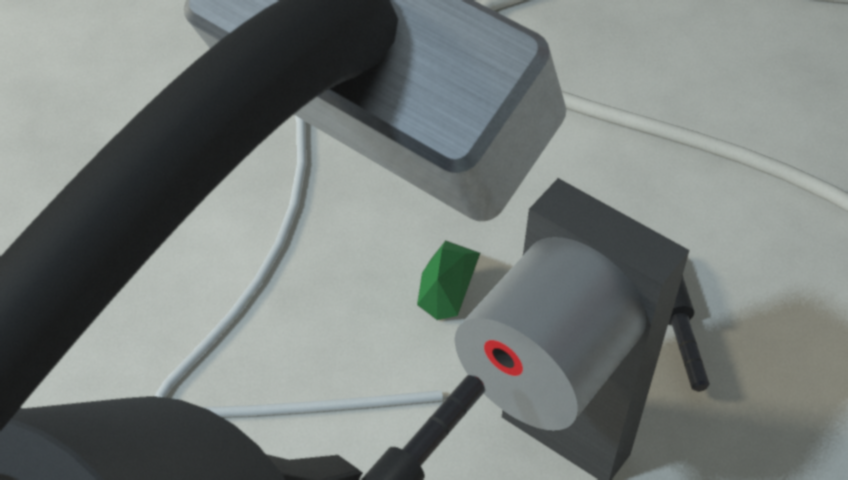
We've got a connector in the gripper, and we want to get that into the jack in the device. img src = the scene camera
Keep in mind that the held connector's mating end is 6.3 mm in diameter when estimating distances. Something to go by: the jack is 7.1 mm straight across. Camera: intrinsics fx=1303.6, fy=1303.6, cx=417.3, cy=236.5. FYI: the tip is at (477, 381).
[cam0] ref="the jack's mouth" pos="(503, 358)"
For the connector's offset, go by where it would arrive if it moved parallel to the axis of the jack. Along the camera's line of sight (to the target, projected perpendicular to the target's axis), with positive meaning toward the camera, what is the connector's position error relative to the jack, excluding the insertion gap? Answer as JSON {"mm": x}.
{"mm": 1}

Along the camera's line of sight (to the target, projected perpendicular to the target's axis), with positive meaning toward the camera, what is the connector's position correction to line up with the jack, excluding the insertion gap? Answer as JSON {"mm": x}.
{"mm": -1}
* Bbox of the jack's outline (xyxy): [492, 347, 514, 368]
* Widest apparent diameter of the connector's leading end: 17 px
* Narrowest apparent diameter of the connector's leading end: 8 px
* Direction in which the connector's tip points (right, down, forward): [0.60, -0.61, 0.51]
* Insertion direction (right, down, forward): [0.60, -0.61, 0.51]
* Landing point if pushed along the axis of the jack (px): (502, 353)
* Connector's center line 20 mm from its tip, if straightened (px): (430, 435)
